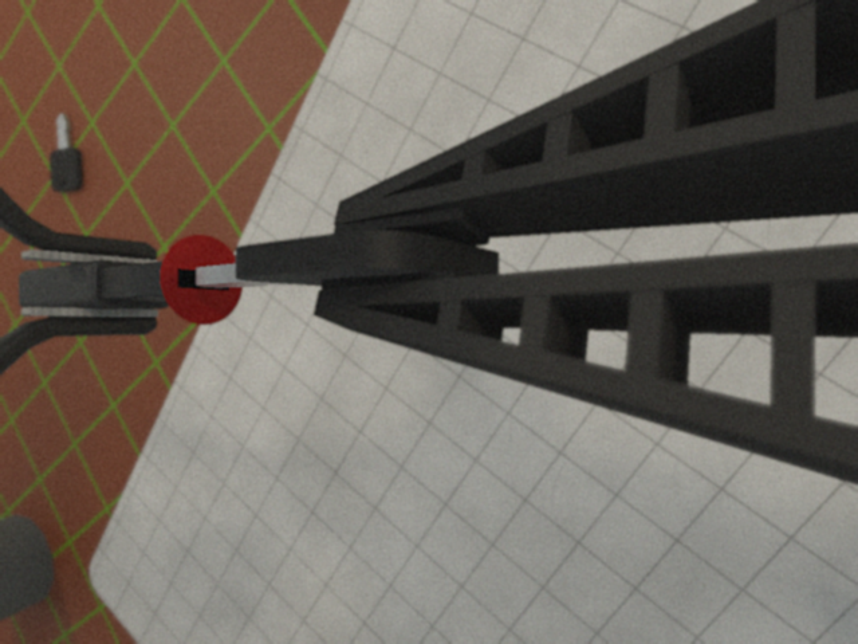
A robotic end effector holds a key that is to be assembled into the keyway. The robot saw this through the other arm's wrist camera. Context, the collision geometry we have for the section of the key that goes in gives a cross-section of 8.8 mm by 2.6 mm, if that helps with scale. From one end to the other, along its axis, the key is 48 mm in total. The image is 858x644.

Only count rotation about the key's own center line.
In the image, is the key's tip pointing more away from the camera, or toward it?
Away
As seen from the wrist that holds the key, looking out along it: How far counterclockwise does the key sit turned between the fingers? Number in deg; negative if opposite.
17
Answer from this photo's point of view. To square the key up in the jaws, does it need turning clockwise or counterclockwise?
Clockwise
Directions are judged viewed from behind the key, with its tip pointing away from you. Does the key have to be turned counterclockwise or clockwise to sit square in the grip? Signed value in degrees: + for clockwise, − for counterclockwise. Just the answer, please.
17
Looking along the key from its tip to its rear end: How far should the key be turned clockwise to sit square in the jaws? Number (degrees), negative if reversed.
-17
